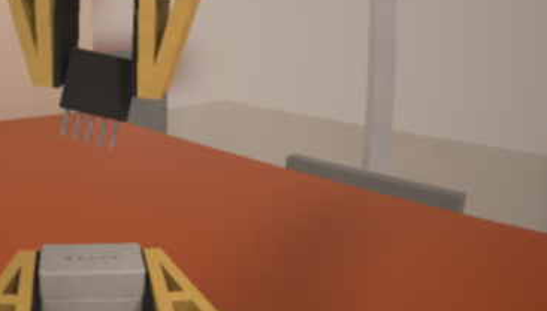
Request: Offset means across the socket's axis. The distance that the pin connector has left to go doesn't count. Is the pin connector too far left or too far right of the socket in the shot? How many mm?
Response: Left, 1.1 mm

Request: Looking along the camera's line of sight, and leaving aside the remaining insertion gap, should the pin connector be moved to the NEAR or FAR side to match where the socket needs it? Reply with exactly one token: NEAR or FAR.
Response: FAR

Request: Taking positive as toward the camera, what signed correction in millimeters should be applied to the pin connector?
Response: -3.7 mm

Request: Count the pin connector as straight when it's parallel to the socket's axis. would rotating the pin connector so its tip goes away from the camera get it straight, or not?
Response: yes

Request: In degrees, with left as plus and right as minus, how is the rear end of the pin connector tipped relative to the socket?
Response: -12°

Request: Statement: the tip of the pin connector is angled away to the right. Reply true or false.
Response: false
